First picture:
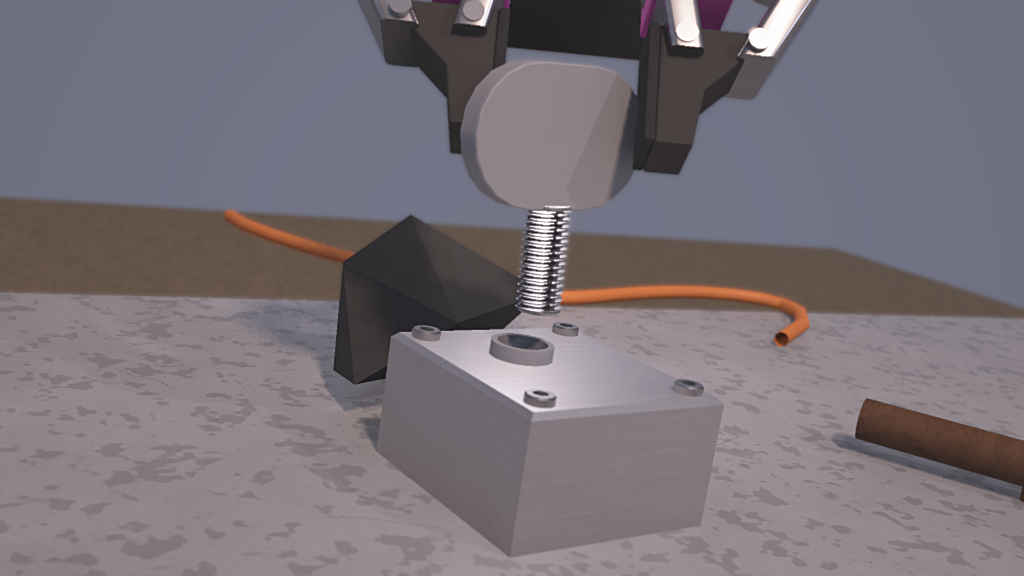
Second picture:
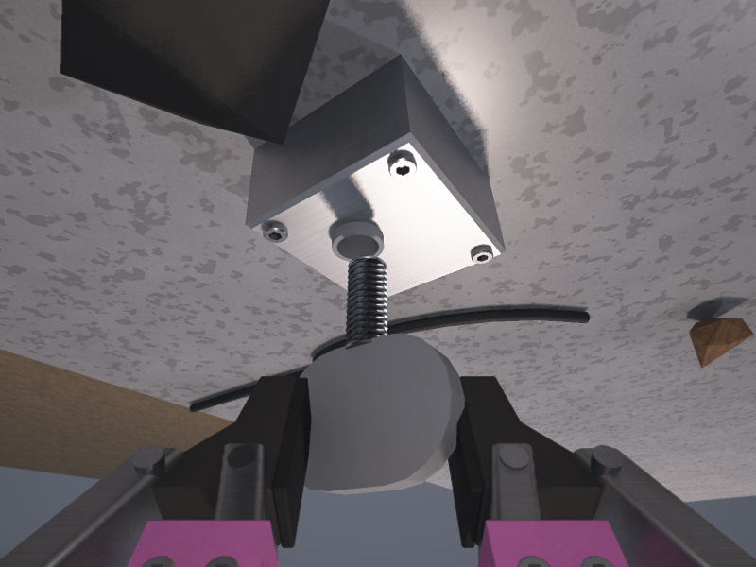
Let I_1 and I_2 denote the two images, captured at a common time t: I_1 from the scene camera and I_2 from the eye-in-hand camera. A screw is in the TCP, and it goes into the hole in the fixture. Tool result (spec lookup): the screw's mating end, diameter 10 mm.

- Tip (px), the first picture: (538, 310)
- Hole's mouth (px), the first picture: (522, 342)
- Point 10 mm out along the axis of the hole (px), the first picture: (529, 297)
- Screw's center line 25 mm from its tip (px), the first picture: (550, 195)
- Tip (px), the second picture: (367, 265)
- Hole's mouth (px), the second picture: (358, 247)
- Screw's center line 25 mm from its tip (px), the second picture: (366, 358)
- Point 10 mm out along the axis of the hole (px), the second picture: (359, 280)
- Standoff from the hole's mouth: 6.9 mm
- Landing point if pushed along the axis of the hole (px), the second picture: (366, 243)
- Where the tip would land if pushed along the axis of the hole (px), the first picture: (533, 341)
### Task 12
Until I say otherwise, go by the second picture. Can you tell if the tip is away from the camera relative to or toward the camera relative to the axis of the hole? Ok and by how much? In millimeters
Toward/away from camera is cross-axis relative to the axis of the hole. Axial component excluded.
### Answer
1.9 mm toward
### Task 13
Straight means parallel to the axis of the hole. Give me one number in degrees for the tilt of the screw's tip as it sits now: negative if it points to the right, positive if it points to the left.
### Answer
-3°
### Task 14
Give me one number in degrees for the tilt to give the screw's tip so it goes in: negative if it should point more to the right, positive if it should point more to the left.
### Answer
+3°
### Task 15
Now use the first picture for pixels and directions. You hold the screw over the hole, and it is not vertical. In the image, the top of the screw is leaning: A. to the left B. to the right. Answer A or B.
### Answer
A
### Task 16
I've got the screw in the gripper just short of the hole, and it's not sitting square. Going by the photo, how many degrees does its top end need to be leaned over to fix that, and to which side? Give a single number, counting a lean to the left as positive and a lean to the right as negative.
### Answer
-3°
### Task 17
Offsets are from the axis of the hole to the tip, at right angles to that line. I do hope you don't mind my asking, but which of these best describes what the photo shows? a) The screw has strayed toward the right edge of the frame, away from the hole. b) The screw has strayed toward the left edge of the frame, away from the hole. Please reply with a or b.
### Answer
a
